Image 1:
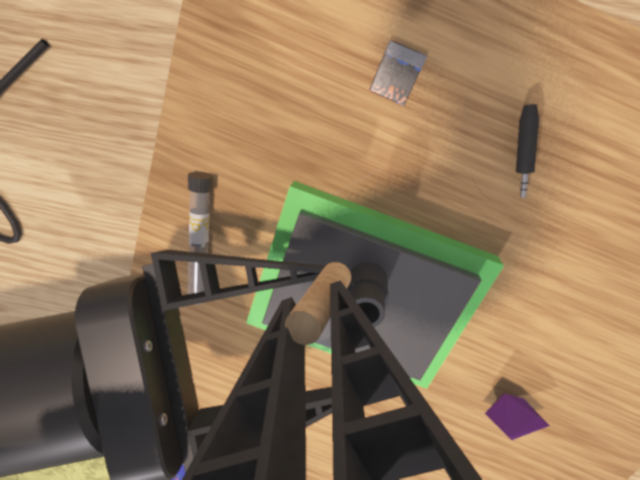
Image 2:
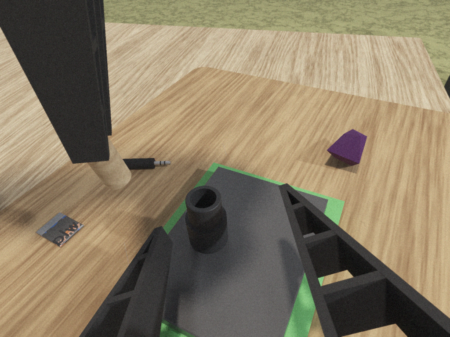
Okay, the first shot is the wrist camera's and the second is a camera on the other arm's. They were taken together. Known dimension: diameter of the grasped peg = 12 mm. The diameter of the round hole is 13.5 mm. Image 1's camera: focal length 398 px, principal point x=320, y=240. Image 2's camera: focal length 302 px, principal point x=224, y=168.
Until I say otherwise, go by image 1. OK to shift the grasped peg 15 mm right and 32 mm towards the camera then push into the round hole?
Not yet. That move goes the wrong way. Swing the grasped peg's tail end 9° right and 5° away from the camera, pivoting on its tip. Move the grasped peg 15 mm right and 32 mm away from the camera. Then slide it straight in.
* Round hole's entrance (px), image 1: x=366, y=313
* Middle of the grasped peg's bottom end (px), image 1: x=336, y=276
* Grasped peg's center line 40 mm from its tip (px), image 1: x=305, y=324
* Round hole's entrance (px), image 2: x=203, y=198
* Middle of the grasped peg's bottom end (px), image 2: x=118, y=178
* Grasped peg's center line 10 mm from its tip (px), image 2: x=107, y=164
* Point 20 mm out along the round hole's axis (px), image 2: x=199, y=169
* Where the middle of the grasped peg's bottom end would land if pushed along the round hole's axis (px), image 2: x=131, y=213
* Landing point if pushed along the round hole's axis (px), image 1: x=341, y=251
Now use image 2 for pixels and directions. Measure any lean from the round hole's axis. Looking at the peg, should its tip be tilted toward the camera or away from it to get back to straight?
toward
